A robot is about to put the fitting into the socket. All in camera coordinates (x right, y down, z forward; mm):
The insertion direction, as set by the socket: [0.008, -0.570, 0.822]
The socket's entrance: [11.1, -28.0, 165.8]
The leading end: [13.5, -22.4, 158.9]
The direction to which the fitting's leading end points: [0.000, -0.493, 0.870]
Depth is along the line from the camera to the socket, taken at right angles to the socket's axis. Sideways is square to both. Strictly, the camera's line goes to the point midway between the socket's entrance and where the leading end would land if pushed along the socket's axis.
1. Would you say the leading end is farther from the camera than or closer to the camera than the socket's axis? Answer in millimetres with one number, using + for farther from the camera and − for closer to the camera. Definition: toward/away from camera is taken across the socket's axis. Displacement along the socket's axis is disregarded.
1.0

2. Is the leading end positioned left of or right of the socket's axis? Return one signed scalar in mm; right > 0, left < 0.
2.4

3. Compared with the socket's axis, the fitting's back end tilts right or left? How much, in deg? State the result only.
Right, 1°

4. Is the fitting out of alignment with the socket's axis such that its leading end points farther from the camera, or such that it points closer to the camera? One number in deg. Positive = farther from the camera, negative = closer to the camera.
5
